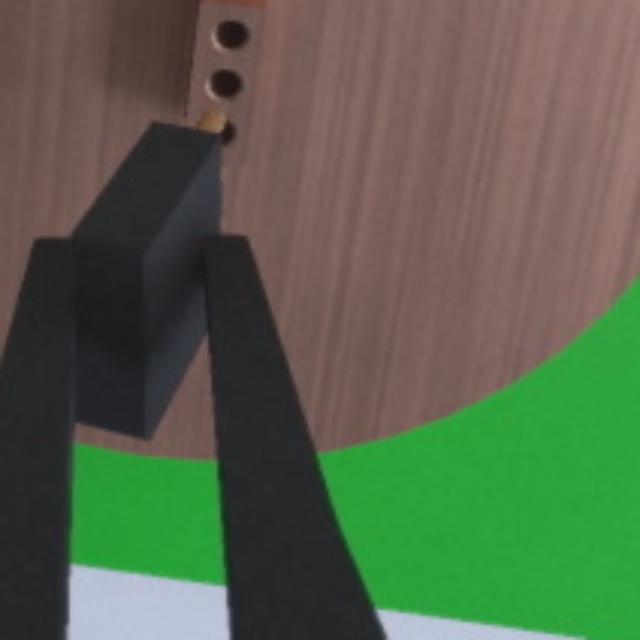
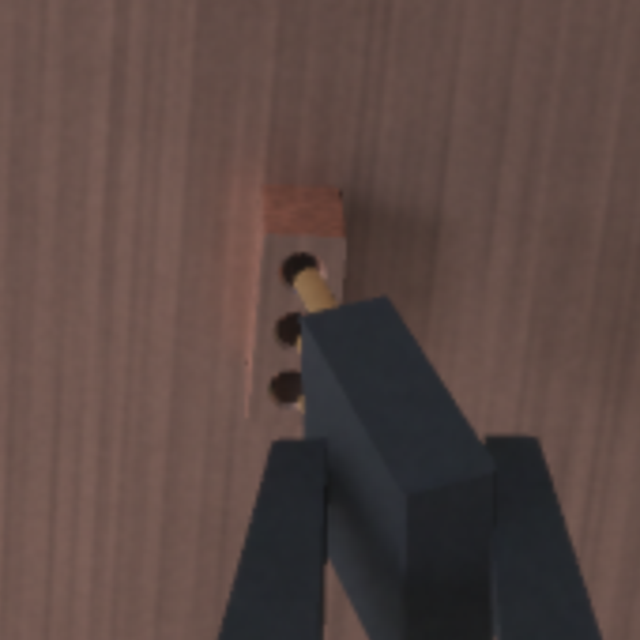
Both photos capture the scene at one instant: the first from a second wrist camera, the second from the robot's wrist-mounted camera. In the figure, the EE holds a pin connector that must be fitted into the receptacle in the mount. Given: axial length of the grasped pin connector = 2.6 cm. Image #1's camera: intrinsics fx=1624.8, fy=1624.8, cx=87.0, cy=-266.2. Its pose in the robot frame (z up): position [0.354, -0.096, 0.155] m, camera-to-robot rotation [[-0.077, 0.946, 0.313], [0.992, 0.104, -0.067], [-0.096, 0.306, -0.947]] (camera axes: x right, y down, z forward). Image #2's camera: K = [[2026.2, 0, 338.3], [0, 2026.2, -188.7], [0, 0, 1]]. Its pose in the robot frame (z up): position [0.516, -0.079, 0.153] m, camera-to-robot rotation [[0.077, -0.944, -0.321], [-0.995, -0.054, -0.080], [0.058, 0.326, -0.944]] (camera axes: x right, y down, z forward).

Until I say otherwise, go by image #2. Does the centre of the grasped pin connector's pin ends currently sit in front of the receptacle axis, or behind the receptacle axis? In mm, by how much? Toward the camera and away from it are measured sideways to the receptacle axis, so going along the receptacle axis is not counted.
in front, 4 mm

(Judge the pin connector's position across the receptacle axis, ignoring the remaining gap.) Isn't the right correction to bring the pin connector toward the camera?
No

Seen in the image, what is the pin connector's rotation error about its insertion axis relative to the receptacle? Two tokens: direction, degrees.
anticlockwise 7

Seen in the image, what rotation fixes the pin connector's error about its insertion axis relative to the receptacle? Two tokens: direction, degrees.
clockwise 7

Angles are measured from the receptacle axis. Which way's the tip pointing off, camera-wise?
Toward the camera.

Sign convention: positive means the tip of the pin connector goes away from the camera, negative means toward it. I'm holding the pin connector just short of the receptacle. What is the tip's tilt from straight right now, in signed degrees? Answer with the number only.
-3

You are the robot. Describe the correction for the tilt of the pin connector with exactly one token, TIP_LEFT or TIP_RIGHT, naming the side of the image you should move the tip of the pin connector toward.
TIP_RIGHT

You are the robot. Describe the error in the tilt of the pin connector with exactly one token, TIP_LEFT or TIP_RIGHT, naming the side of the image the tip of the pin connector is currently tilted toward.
TIP_LEFT

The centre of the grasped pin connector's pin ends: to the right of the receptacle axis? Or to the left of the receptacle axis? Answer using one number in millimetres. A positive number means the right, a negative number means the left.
1

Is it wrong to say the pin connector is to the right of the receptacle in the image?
No

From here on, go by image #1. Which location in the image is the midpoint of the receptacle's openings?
(224, 85)

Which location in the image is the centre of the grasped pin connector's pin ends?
(214, 170)

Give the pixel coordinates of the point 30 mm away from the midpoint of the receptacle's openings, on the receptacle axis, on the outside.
(218, 292)

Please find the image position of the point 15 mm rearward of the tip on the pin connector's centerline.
(157, 262)

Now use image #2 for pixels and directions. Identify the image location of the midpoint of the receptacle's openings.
(296, 331)

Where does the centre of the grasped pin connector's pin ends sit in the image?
(309, 341)

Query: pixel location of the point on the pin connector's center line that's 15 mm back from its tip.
(385, 475)

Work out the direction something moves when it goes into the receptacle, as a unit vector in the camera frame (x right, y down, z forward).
[-0.06, -0.33, 0.94]

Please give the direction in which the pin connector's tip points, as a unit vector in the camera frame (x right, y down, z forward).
[-0.34, -0.34, 0.88]

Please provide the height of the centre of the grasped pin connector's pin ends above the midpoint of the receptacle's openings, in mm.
8 mm

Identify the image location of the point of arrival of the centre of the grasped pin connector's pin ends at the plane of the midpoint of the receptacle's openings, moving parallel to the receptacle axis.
(305, 283)

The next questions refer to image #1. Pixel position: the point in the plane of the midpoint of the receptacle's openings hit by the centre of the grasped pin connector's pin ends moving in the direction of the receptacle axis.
(216, 124)
